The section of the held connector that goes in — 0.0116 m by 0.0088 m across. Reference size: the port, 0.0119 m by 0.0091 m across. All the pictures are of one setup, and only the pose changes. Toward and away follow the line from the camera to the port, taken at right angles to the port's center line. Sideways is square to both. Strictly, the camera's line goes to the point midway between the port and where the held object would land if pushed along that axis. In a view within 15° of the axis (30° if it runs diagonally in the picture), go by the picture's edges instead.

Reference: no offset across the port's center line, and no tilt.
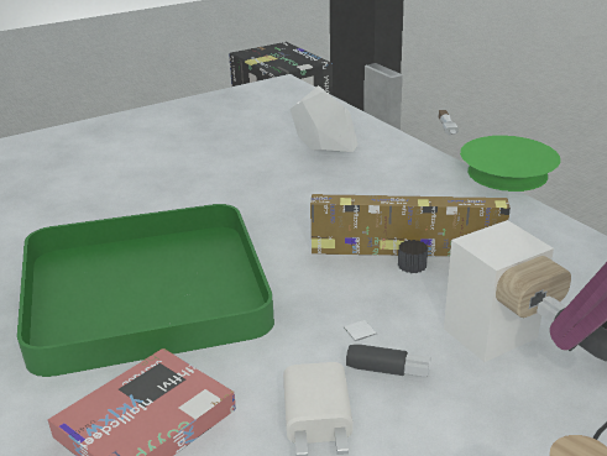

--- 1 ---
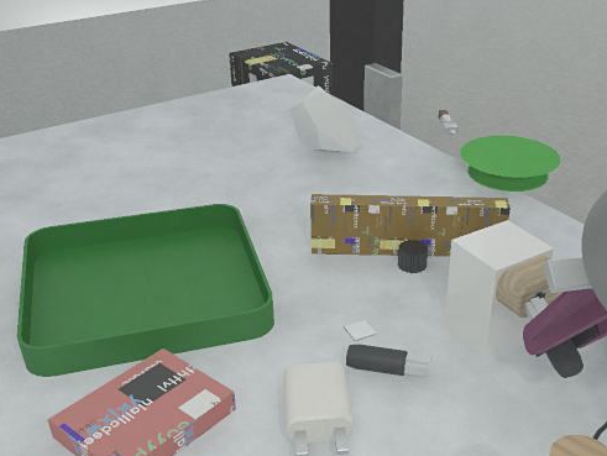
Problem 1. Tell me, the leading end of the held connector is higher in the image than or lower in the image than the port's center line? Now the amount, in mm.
lower, 3 mm
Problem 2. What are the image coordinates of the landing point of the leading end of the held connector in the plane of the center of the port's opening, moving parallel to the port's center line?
[531, 301]

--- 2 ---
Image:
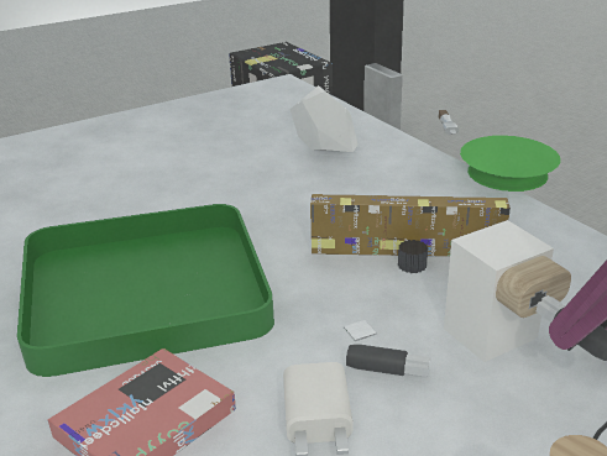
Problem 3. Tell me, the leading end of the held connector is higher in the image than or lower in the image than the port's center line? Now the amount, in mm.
0 mm
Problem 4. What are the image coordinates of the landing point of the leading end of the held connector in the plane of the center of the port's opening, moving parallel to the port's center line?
[537, 300]

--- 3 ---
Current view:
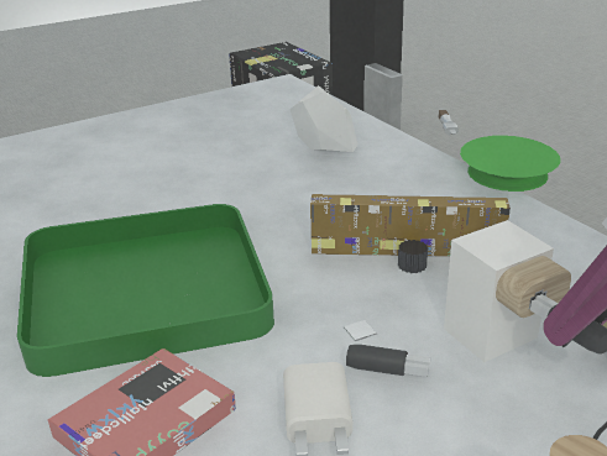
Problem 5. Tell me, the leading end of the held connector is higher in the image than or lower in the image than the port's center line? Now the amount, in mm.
lower, 2 mm
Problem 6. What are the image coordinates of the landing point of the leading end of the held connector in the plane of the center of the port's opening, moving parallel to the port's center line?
[535, 301]

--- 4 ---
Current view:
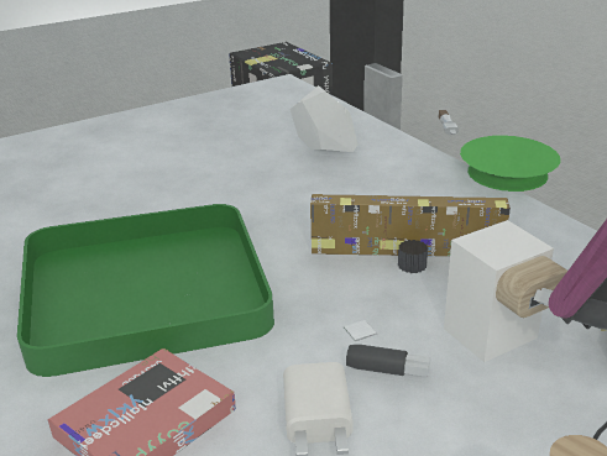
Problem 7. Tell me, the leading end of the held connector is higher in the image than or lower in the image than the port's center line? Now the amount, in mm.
higher, 2 mm
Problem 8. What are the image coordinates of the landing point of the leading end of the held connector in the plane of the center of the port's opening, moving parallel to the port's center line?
[537, 294]

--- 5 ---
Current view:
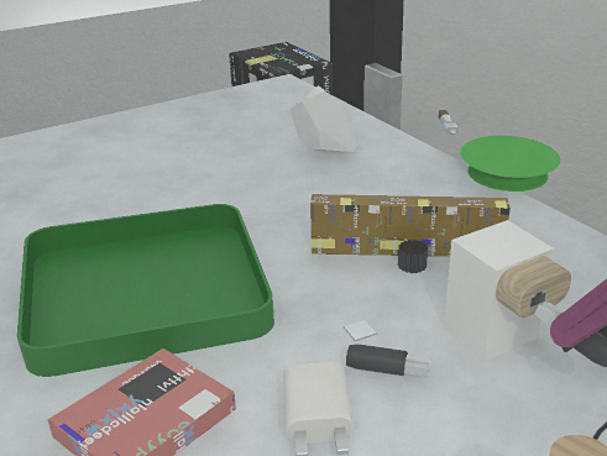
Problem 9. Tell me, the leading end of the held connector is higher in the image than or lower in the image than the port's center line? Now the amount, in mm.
lower, 3 mm
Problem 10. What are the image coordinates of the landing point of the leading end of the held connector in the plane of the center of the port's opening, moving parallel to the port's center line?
[533, 303]

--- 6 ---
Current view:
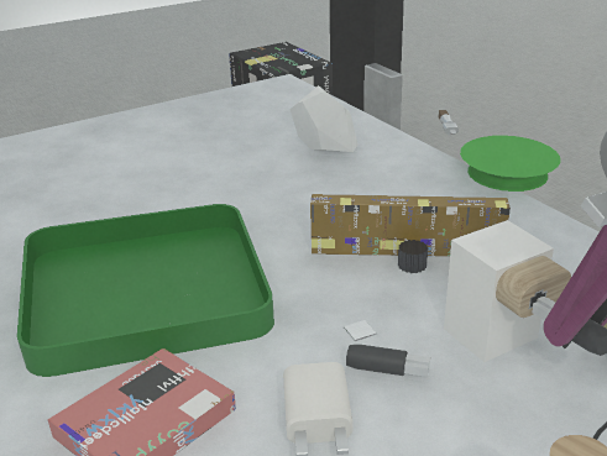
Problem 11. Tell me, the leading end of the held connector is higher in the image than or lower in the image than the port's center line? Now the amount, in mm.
lower, 2 mm
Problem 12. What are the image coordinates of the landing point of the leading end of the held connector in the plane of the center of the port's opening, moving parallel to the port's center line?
[535, 302]

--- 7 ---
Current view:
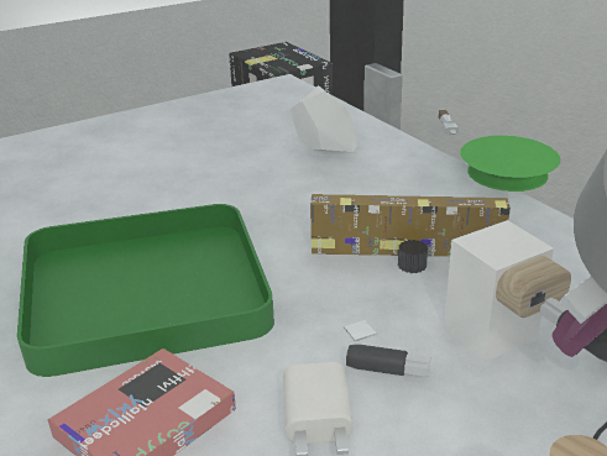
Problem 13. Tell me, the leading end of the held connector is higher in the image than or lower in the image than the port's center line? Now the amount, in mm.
0 mm
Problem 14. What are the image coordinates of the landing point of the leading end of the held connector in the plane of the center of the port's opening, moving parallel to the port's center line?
[537, 299]
